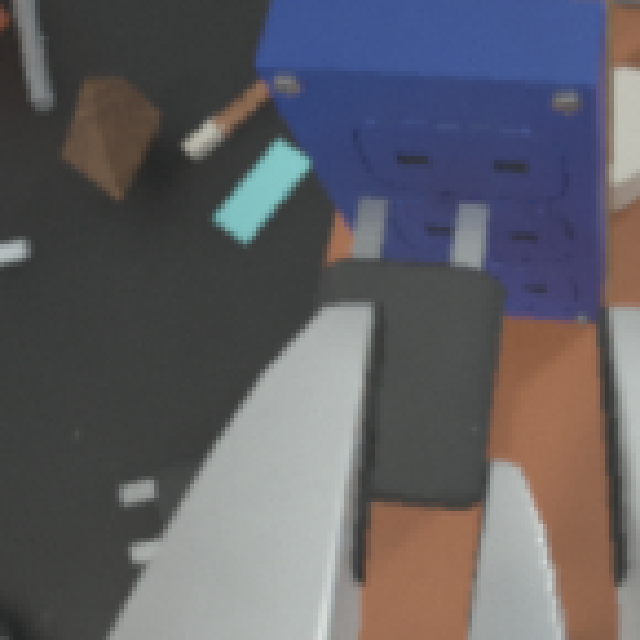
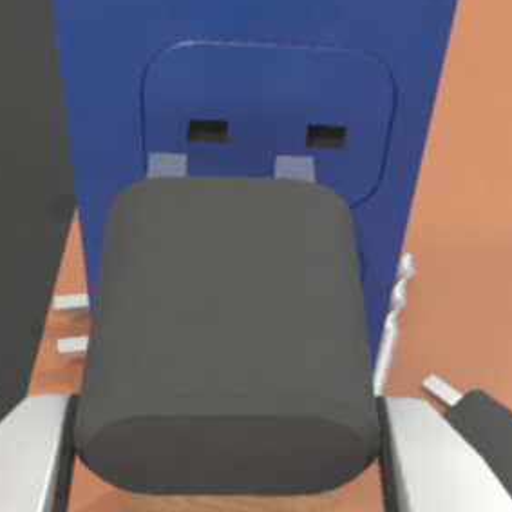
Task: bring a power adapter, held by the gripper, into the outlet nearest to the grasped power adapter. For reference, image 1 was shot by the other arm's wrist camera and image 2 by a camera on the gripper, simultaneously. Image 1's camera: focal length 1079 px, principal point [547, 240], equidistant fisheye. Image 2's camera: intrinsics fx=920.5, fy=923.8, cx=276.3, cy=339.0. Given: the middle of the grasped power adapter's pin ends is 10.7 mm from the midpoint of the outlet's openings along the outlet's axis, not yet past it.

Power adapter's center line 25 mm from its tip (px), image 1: [408, 314]
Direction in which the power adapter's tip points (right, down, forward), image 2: [-0.03, -0.73, 0.69]

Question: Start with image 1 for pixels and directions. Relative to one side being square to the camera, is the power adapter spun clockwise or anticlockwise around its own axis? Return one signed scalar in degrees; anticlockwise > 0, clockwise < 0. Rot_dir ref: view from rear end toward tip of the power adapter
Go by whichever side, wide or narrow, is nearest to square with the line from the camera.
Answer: 14

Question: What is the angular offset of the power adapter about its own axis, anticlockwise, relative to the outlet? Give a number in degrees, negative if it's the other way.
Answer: 1
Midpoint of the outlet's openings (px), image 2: [267, 134]
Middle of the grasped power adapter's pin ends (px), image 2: [231, 163]
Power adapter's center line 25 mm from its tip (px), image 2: [230, 258]
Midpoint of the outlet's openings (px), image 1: [462, 163]

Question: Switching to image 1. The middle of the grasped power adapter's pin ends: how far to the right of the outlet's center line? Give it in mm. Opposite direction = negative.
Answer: -7
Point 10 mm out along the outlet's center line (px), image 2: [267, 167]
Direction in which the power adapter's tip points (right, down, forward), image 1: [0.10, -0.92, 0.37]
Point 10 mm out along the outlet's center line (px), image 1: [455, 205]
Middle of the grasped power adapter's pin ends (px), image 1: [425, 203]
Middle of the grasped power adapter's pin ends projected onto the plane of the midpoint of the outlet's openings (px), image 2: [232, 127]
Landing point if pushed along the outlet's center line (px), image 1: [432, 159]

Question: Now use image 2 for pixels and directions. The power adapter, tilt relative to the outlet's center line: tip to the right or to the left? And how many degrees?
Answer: 1 deg left

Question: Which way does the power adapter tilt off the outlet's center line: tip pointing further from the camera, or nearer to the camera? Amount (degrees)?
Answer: 1 deg further

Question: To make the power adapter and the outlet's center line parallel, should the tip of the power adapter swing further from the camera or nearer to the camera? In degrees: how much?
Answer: 1 deg nearer
